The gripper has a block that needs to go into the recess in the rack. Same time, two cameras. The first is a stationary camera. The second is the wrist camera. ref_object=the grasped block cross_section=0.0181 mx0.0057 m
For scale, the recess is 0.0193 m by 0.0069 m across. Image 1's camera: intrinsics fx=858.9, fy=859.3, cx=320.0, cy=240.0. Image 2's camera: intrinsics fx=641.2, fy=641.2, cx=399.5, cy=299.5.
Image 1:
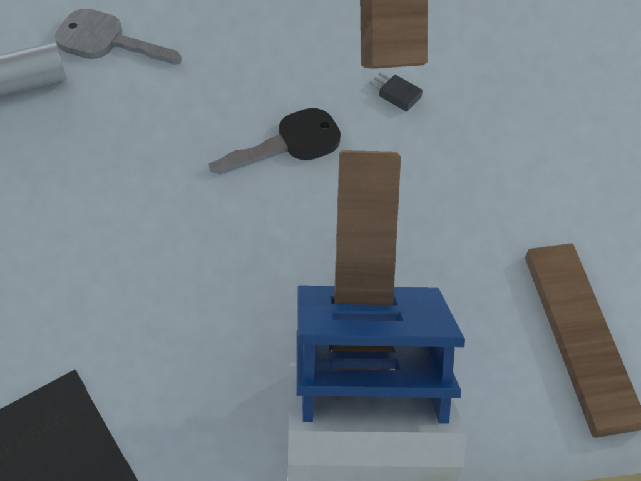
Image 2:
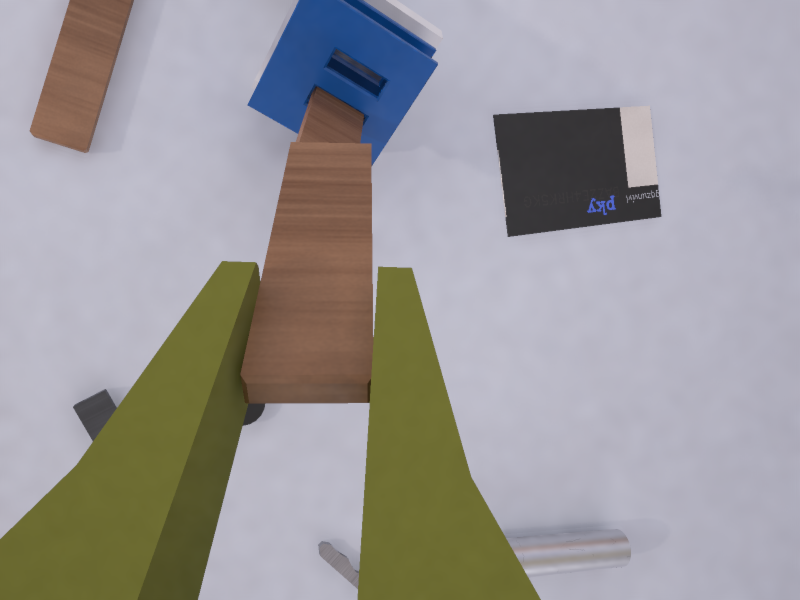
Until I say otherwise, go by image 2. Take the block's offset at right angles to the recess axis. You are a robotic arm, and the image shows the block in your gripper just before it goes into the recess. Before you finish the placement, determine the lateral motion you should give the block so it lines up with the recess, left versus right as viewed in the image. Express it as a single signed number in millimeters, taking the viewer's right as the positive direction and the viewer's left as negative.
+2.5 mm
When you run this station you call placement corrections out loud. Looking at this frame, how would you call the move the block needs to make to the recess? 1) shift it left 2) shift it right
2
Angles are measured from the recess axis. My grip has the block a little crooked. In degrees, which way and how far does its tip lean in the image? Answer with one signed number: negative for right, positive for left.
3°
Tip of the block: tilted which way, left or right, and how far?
3° to the left
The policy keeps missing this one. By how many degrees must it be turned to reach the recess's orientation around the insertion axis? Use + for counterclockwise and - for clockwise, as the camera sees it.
-30°
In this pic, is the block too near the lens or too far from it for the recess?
Too near
